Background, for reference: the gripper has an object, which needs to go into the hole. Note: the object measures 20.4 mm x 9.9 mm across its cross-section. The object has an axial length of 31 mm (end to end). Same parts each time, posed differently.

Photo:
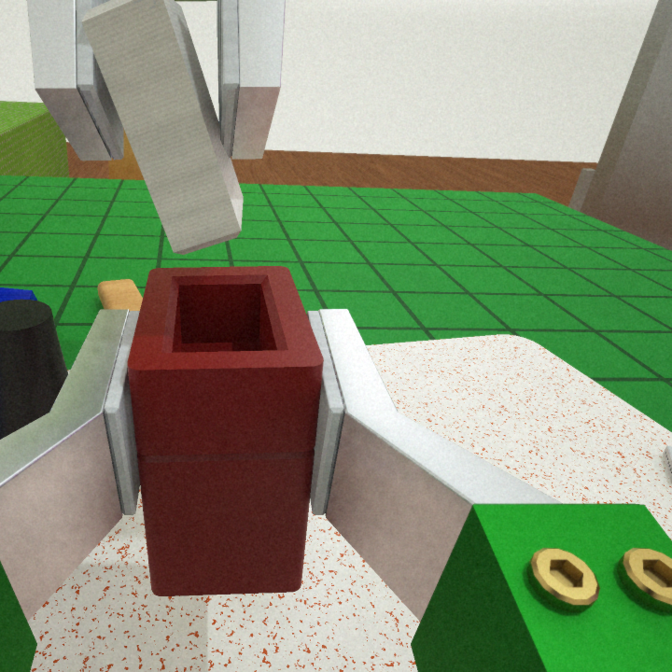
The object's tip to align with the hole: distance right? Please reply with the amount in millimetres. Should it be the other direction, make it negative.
1.2
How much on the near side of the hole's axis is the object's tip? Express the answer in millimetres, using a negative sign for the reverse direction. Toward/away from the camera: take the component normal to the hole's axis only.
-2.0
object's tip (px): [213, 228]
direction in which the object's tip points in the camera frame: [0.33, 0.85, 0.42]
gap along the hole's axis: 12.8 mm

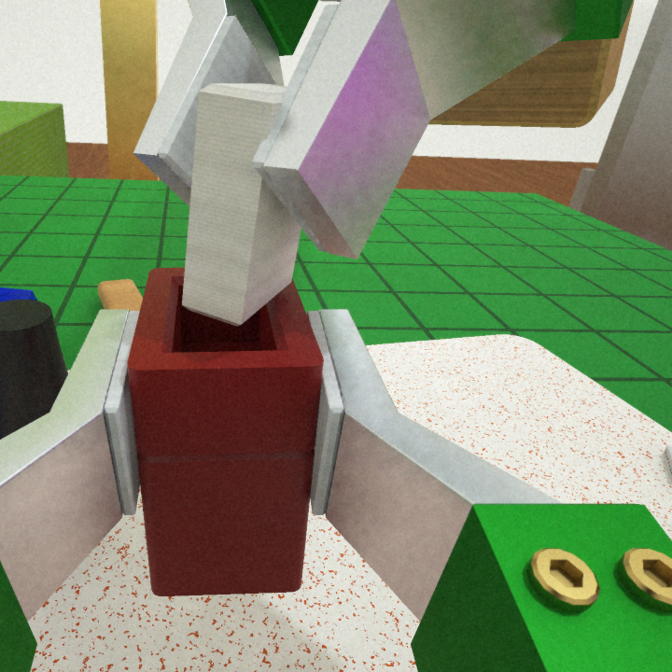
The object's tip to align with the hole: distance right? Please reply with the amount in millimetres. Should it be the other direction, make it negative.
-2.9
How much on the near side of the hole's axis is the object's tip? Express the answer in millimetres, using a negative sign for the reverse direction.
-0.4
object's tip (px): [239, 298]
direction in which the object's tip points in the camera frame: [-0.11, 0.87, 0.47]
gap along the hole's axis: 1.6 mm
